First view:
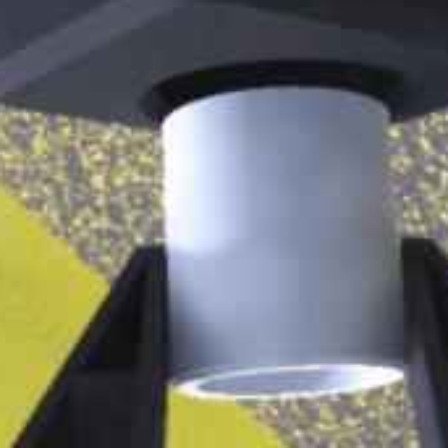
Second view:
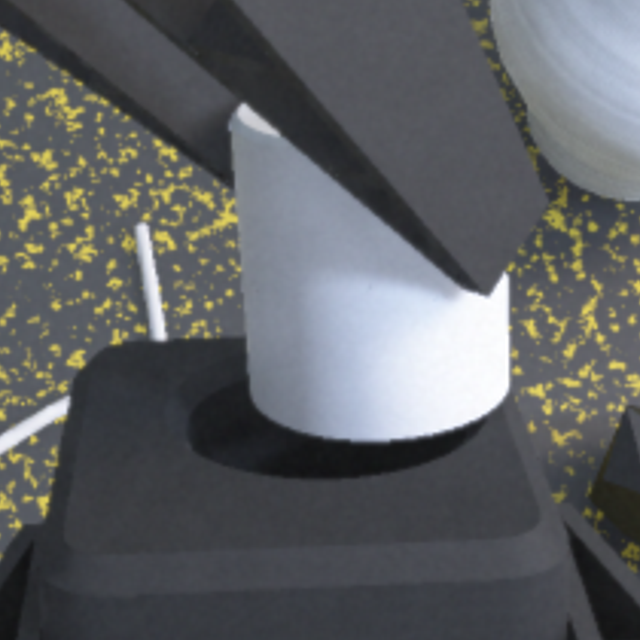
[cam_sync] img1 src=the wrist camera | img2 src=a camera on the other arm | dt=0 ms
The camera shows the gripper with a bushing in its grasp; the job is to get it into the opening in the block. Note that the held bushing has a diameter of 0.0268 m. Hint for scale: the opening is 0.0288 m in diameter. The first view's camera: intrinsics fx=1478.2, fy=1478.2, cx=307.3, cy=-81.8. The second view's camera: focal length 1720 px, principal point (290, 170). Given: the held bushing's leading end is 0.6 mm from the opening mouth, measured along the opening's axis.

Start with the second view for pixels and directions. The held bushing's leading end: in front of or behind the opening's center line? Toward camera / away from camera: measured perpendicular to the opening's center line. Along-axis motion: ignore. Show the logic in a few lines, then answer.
The second view: leading end at (379, 381), opening at (326, 404)
The first view: leading end at (276, 122), opening at (281, 101)
Let g be the gap along the axis, d the offset away from the second view's camera, and s the offset to the right in the second view
s ≈ 5.5 mm
In the second view it looks 2.3 mm out along the axis: 0.91 g + 0.42 d - 0.01 s = 2.3
In the first view it looks -0.6 mm across the axis (right is positive): 0.74 d - 0.67 s = -0.6
Solving: g = 0.7 mm, d = 4.2 mm
So: behind
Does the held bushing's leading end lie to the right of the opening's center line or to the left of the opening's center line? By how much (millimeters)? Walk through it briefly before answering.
Leading end at (379, 381), opening at (326, 404)
Gap along the axis ≈ 0.6 mm
Pushed straight in, it lands at (379, 387)
Its miss has a component of 53.3 px to the right
Scale that way ≈ 9.74 px/mm
Offset = 53.3 / 9.74 = 5.5 mm
So: 5.5 mm right
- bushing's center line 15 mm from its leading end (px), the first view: (283, 248)
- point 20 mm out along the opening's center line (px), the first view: (287, 278)
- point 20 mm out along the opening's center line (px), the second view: (322, 218)
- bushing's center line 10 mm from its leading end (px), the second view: (374, 292)
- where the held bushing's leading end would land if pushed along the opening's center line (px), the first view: (276, 117)
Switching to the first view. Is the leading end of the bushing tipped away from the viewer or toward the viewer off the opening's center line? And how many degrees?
2° away
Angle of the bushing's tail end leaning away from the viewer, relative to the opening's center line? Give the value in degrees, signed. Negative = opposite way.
-2
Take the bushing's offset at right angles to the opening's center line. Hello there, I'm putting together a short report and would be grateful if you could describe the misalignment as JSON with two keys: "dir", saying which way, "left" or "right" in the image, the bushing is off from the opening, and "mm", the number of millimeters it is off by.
{"dir": "left", "mm": 0.6}
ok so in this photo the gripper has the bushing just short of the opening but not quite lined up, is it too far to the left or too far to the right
too far to the left
